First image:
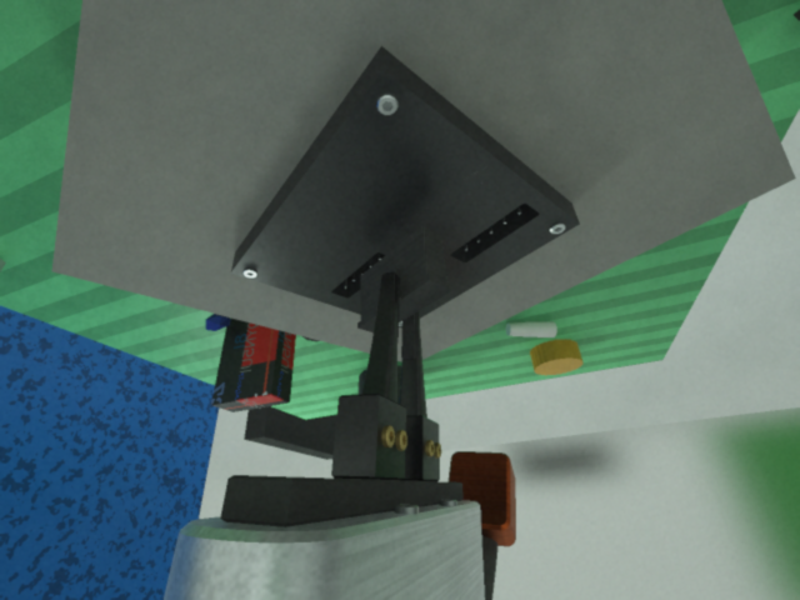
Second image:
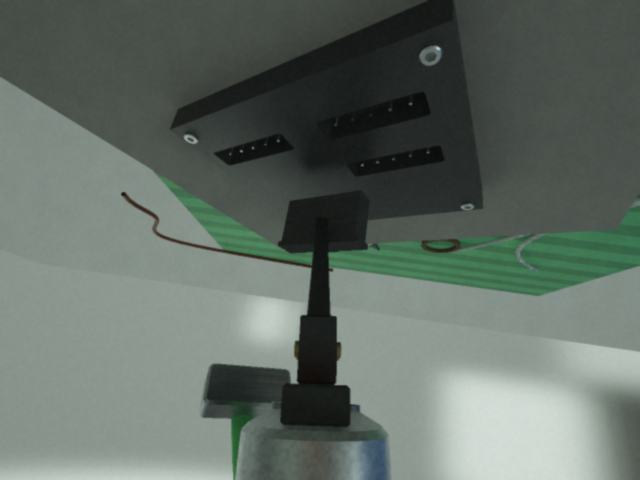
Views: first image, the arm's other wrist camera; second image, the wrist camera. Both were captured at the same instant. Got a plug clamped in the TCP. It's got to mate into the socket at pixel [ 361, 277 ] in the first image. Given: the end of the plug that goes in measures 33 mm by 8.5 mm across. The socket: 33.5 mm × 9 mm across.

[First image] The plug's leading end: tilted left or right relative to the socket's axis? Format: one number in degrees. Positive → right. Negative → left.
0
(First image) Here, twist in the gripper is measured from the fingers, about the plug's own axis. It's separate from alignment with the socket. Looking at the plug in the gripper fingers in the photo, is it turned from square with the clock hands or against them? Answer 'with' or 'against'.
against
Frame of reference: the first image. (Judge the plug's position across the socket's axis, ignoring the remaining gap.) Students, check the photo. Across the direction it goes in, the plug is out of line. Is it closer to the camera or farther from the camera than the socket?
Closer
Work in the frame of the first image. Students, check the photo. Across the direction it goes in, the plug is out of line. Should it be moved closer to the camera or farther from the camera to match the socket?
Farther
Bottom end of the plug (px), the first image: [398, 257]
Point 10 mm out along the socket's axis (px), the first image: [362, 298]
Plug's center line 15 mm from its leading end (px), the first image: [400, 295]
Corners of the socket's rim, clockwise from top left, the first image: [330, 292], [378, 251], [397, 260], [348, 298]
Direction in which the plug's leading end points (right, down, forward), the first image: [-0.05, -0.86, 0.51]
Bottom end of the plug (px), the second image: [327, 200]
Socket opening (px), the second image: [393, 162]
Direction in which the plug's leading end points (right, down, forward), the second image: [0.15, -0.92, 0.36]
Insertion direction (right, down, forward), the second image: [0.15, -0.92, 0.36]
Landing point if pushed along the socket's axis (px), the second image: [330, 181]
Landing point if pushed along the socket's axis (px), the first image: [397, 236]
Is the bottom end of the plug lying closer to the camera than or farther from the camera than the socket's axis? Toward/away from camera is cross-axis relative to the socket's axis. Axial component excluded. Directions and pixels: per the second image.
Farther
